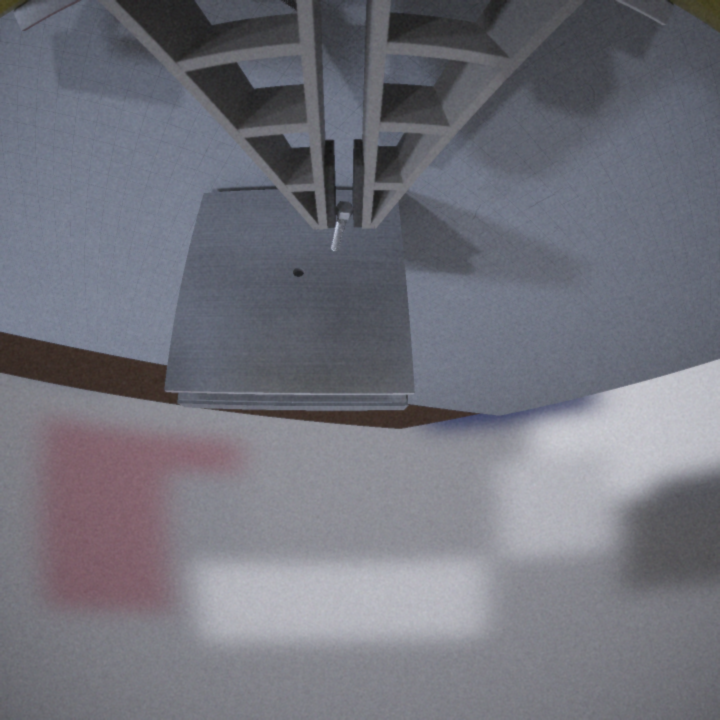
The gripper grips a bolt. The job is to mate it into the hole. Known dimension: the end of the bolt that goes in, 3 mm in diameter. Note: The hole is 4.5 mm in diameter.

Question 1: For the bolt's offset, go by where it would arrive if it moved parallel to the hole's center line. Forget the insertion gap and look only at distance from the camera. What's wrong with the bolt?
Too close to the camera.

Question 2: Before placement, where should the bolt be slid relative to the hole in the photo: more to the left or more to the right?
It should be slid more to the left.

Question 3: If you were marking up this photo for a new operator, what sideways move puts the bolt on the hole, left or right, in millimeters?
Left, 14 mm

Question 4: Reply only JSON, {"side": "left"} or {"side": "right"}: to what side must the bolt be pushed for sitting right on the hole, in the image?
{"side": "left"}

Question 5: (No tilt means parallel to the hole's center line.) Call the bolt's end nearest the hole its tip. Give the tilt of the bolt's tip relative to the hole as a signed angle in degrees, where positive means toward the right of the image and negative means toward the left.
-5°

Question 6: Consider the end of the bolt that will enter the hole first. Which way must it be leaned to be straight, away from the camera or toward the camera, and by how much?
Toward the camera, 6°

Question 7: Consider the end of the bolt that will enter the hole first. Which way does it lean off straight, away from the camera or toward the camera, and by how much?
Away from the camera, 6°

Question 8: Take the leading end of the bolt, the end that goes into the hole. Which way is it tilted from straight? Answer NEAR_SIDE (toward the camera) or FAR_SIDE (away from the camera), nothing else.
FAR_SIDE
